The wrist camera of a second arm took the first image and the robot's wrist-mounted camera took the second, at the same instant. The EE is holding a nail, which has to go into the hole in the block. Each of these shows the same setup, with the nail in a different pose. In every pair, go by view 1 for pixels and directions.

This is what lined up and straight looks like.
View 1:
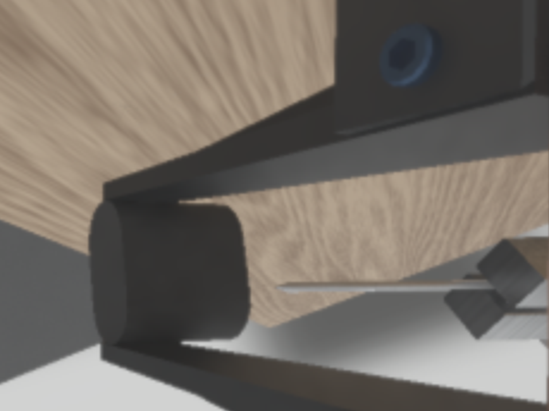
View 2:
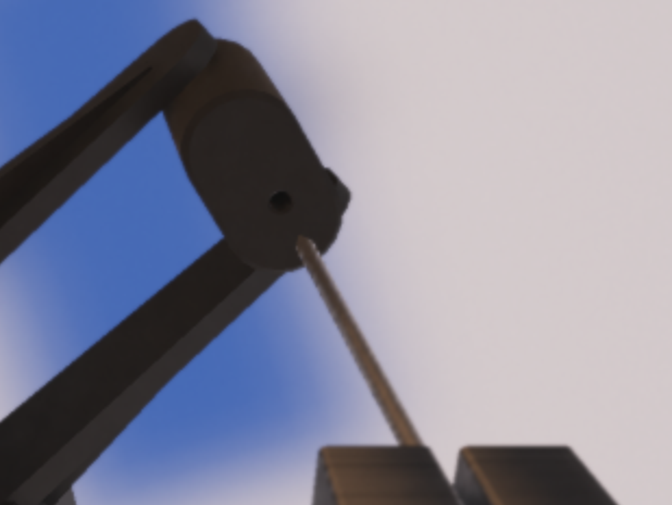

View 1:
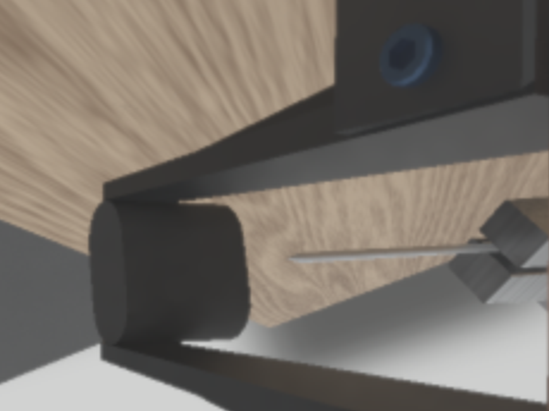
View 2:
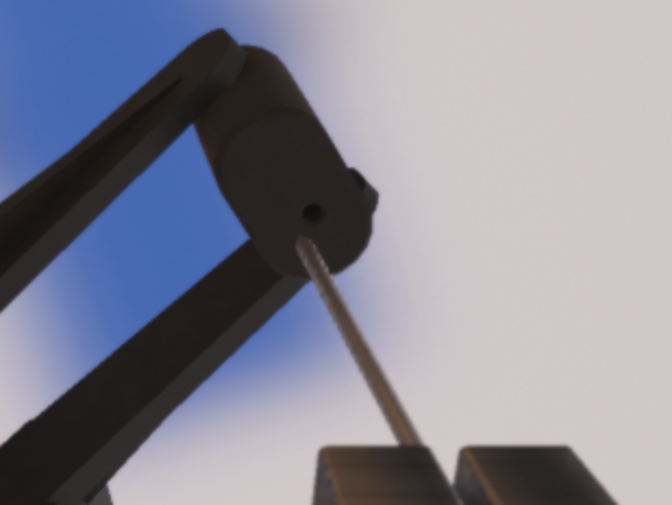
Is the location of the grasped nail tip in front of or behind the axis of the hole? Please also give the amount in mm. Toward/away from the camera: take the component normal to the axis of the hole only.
1 mm in front
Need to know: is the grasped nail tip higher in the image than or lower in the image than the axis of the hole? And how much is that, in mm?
5 mm higher
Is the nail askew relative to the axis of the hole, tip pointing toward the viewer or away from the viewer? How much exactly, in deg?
2° toward
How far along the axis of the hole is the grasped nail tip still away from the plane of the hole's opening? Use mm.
13 mm

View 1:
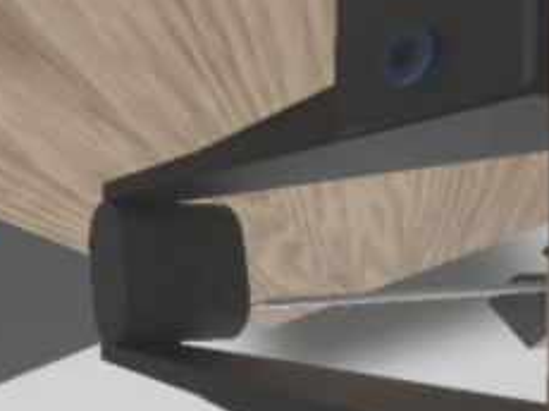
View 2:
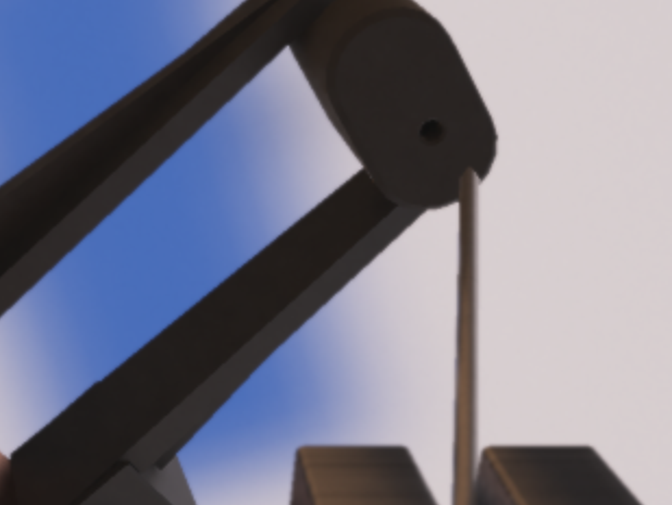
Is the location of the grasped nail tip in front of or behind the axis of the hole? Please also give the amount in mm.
1 mm behind
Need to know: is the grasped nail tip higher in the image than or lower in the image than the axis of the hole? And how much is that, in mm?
3 mm lower
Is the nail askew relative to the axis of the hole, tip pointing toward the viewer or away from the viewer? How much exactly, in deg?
19° away
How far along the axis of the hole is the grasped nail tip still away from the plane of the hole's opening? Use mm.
6 mm

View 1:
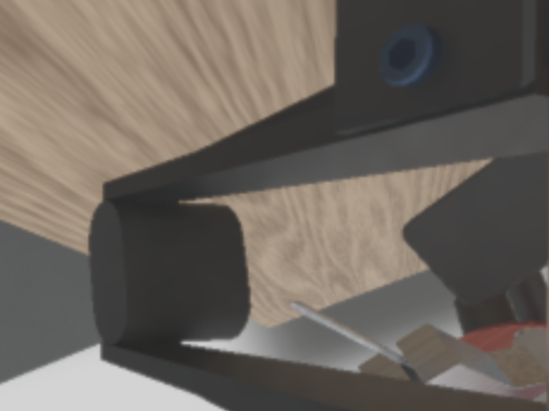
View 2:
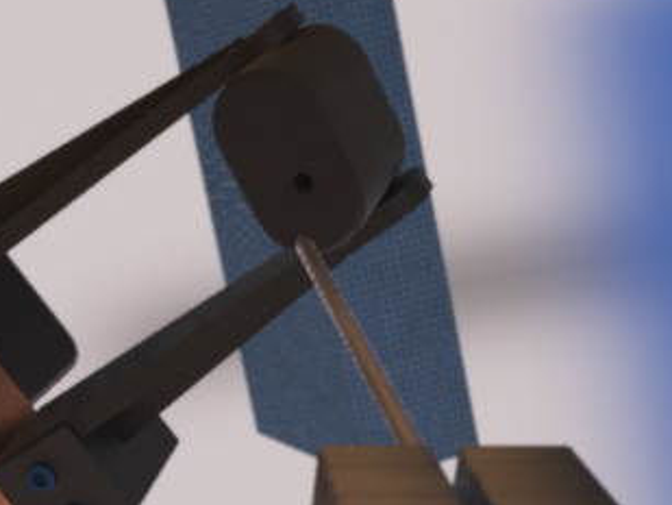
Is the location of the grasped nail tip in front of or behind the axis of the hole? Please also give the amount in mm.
3 mm behind
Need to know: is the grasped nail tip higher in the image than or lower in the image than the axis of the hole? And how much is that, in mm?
3 mm lower
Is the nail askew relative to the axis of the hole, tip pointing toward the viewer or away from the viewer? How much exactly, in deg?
22° toward
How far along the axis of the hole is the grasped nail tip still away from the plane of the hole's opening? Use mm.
16 mm

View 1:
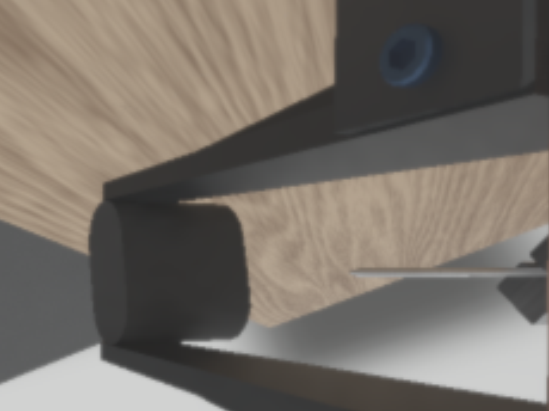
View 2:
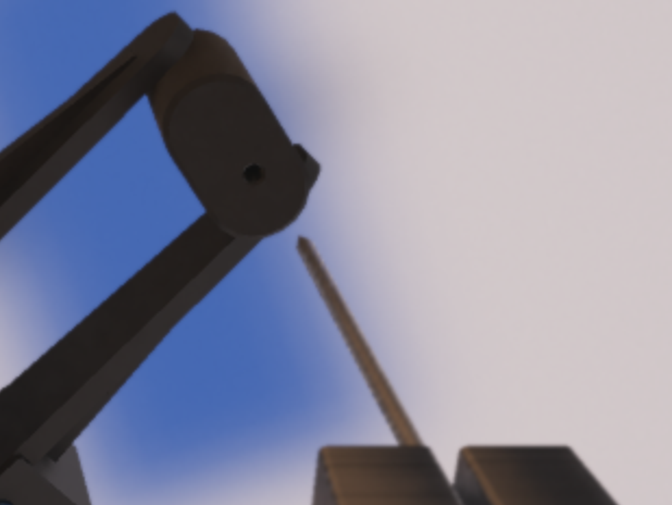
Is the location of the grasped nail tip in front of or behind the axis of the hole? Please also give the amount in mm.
2 mm behind
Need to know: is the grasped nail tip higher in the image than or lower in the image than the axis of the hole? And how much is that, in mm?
3 mm higher
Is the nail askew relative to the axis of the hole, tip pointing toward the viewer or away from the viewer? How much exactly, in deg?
0°
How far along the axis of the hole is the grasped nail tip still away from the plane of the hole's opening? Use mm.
30 mm

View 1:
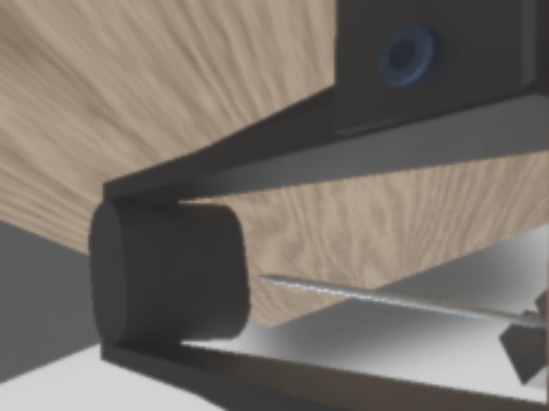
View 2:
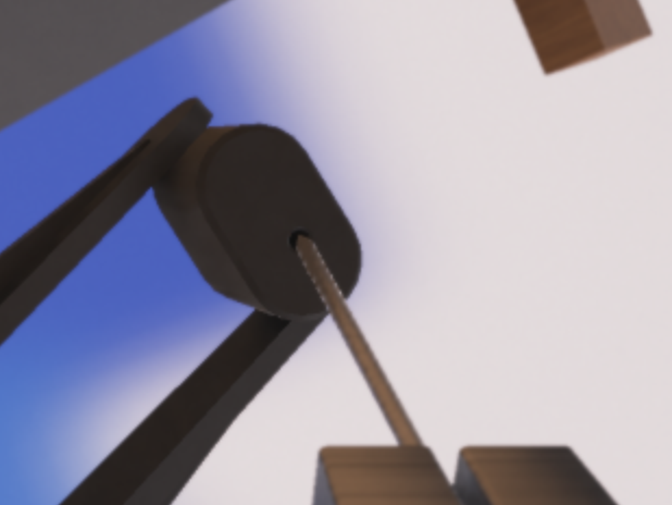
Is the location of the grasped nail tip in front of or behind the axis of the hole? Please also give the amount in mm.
1 mm in front
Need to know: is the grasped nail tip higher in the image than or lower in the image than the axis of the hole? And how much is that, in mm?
2 mm higher
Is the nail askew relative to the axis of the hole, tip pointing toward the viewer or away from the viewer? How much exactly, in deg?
17° away
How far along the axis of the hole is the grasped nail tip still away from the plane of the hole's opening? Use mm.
6 mm
